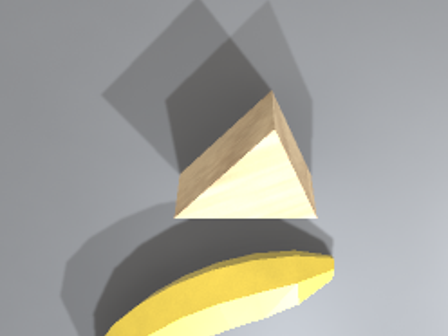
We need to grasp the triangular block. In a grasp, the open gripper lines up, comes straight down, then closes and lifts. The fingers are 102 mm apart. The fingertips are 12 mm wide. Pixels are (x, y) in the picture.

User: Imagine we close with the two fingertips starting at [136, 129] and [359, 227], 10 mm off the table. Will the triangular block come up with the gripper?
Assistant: Yes
